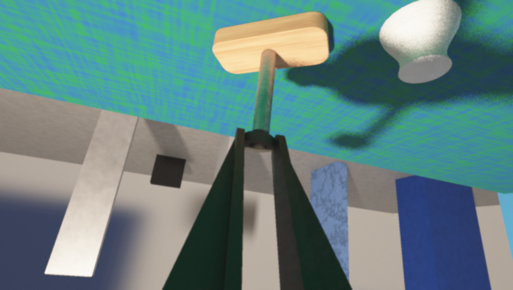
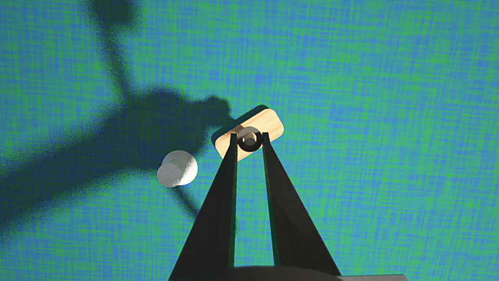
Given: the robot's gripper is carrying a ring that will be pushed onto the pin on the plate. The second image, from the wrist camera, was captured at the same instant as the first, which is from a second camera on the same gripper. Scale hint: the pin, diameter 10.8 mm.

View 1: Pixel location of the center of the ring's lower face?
(258, 137)

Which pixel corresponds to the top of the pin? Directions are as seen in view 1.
(260, 133)

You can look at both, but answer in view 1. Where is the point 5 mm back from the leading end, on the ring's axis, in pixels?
(257, 144)

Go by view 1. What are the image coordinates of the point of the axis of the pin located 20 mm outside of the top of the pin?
(257, 164)

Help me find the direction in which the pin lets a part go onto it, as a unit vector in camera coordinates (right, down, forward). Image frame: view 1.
[0.10, -0.93, 0.35]

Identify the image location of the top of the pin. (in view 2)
(249, 144)

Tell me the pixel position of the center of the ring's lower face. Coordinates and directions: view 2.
(249, 138)

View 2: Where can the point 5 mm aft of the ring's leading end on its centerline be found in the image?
(249, 139)

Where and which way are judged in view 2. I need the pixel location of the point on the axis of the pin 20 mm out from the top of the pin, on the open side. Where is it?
(249, 148)

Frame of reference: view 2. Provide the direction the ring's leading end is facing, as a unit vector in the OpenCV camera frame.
[-0.04, -0.13, 0.99]

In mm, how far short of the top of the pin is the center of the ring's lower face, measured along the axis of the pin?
1 mm

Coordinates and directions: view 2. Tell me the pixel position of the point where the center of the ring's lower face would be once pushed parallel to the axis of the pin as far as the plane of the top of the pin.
(249, 138)

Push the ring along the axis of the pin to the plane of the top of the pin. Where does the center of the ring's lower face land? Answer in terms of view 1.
(258, 136)

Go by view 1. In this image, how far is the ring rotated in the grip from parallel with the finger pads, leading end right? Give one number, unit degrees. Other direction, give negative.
3

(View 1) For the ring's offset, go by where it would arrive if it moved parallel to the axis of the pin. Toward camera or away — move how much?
5 mm toward the camera.

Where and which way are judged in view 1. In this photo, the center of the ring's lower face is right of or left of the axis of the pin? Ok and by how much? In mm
left, 1 mm

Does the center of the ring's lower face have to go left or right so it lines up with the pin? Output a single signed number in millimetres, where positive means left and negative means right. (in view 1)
-1
